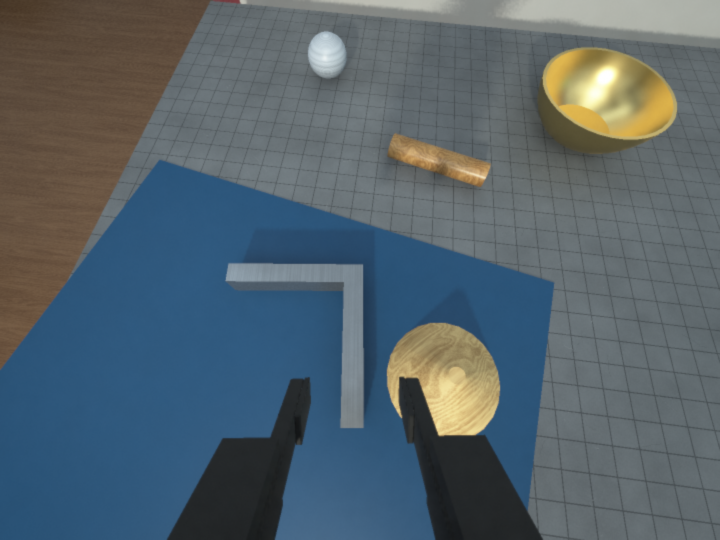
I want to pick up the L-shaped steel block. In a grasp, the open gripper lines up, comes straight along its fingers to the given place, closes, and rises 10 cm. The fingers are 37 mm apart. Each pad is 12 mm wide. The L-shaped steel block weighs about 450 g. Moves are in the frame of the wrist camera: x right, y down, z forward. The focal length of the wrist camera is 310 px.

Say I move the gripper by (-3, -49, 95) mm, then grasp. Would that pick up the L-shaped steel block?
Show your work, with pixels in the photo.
Open fingertips: (327, 271) and (378, 271)
Their height above the table: 25 mm
Way in: clear.
Between the pads: nothing. They close 1 mm short of it.
Answer: No

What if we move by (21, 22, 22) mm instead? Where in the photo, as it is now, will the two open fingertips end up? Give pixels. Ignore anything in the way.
(360, 416) and (435, 415)

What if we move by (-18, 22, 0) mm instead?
(268, 441) and (356, 440)

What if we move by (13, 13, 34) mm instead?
(345, 389) and (414, 388)

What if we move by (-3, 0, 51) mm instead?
(319, 356) and (382, 355)

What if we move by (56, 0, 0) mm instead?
(443, 389) and (530, 388)

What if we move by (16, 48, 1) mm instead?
(348, 501) and (435, 500)

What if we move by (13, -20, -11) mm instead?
(340, 347) and (436, 347)
